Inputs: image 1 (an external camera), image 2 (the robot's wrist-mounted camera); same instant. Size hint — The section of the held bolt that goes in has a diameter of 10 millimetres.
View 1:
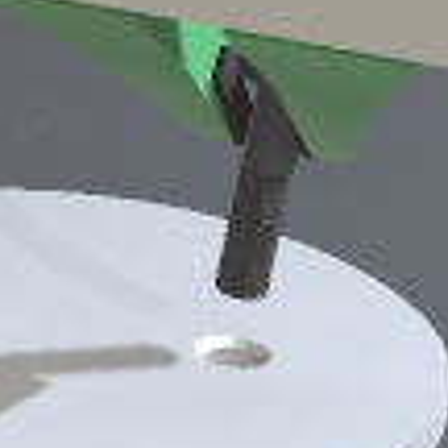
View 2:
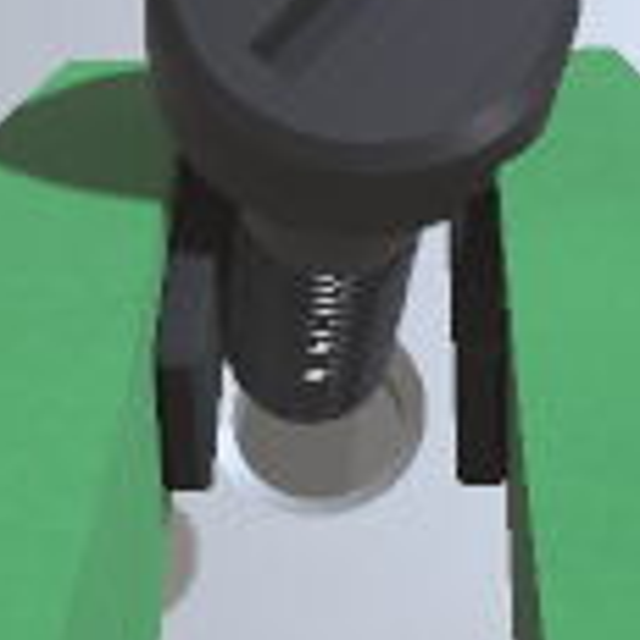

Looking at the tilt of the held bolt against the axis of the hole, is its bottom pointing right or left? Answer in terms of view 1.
Left

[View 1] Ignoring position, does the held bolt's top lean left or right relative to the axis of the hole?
Right

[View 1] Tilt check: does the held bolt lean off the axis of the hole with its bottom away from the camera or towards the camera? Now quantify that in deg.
Away, 1°
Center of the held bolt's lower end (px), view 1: (240, 289)
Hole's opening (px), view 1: (233, 352)
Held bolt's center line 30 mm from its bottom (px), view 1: (274, 139)
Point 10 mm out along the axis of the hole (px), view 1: (239, 302)
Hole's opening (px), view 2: (316, 410)
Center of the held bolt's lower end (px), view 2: (308, 348)
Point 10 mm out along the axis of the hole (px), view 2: (309, 361)
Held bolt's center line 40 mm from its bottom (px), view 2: (350, 69)
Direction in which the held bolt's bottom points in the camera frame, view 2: [-0.03, 0.31, 0.95]
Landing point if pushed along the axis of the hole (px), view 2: (317, 411)
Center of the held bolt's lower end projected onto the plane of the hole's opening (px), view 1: (233, 352)
